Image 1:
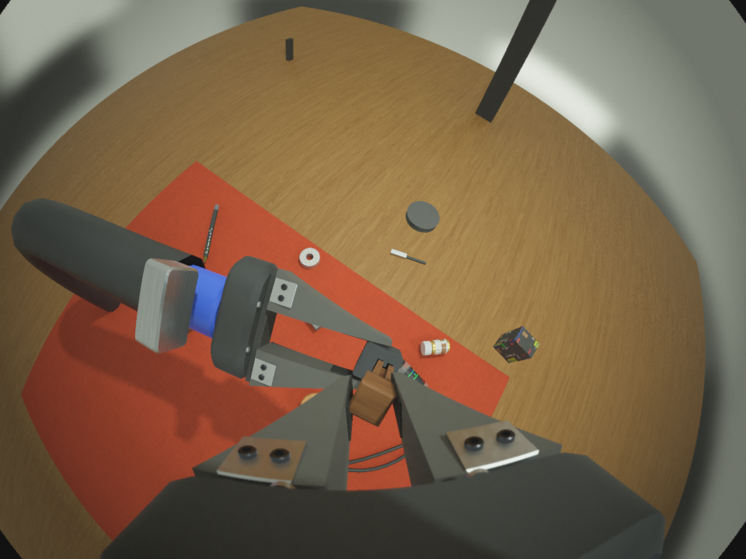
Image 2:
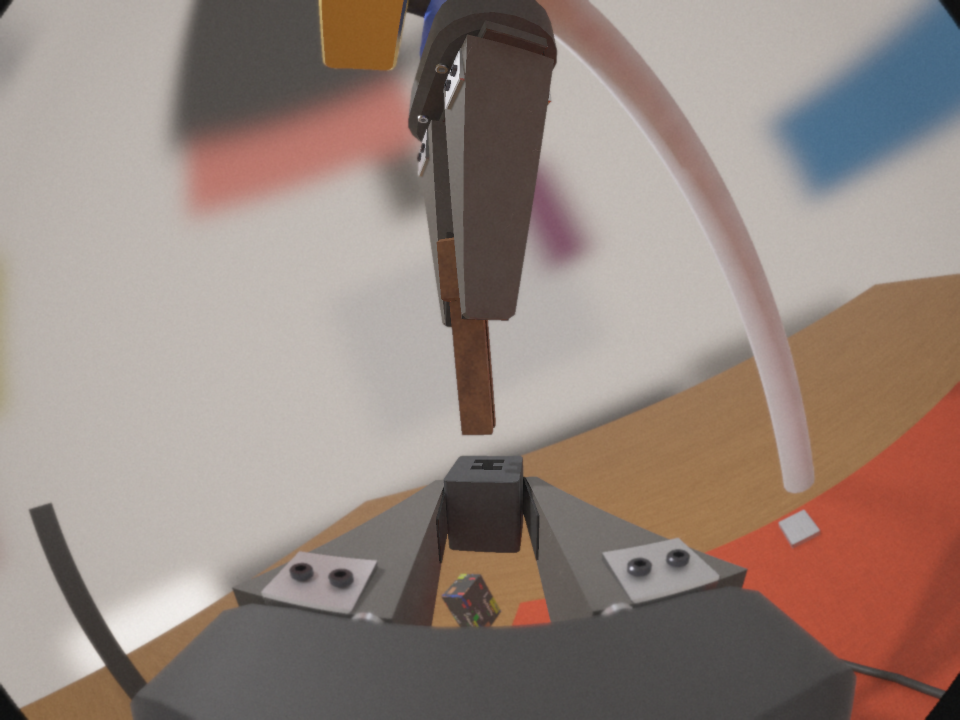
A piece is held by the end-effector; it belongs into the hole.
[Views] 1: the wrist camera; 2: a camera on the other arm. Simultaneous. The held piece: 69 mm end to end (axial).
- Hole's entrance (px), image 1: (381, 369)
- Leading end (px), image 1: (382, 370)
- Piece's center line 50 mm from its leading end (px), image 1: (374, 392)
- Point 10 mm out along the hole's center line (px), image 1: (381, 373)
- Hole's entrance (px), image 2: (487, 464)
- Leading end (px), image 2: (479, 430)
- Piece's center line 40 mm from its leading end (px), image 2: (470, 321)
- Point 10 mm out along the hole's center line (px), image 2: (486, 439)
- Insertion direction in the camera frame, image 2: [0.04, 1.00, 0.03]
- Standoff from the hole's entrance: 13.6 mm
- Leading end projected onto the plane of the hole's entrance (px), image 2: (481, 464)
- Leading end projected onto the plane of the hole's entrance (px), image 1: (382, 365)

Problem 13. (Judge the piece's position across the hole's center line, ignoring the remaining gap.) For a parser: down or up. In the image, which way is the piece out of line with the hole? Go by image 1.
up

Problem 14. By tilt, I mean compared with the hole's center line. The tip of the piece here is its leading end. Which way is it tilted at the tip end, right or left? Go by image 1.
right

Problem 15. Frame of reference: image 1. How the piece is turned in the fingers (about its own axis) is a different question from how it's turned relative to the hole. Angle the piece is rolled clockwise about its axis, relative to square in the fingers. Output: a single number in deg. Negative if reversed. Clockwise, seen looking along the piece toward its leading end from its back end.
30

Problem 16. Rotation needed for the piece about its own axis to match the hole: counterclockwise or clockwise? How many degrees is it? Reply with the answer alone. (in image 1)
Counterclockwise, 1°

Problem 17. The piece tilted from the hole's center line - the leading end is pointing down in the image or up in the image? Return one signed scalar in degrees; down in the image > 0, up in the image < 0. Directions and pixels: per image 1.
3

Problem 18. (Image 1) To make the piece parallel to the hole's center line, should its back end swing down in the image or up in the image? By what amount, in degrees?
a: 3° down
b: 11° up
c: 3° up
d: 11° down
a

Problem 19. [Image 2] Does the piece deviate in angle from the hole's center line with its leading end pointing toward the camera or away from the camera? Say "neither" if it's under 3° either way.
Away

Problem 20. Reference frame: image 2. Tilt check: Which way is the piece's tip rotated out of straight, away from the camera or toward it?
The tip is rotated 5° away from the camera.
